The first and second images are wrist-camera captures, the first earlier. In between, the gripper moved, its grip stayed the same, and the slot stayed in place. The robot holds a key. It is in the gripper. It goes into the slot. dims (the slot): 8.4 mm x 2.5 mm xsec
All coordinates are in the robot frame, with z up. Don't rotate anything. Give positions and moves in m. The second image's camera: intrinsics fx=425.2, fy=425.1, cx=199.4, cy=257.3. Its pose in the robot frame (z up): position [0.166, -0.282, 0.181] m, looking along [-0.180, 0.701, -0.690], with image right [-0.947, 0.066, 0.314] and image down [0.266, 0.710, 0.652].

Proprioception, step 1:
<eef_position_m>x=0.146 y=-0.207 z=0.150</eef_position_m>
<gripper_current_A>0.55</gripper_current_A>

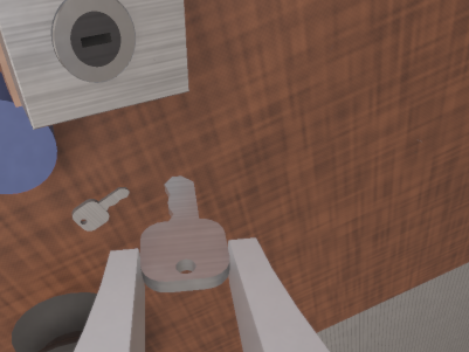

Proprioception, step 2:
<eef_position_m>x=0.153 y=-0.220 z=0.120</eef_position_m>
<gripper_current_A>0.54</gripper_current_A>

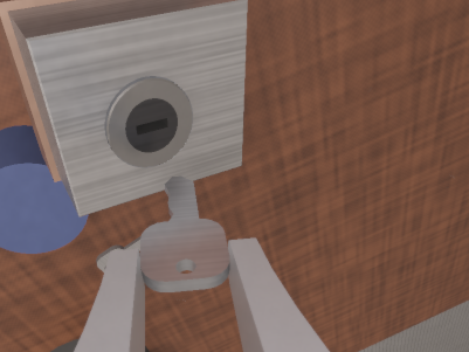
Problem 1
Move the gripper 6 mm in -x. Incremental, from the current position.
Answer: x=-0.006 y=0.000 z=0.000

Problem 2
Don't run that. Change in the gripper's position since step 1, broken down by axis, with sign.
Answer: x=0.007 y=-0.013 z=-0.030

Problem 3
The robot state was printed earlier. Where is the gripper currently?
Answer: x=0.153 y=-0.220 z=0.120
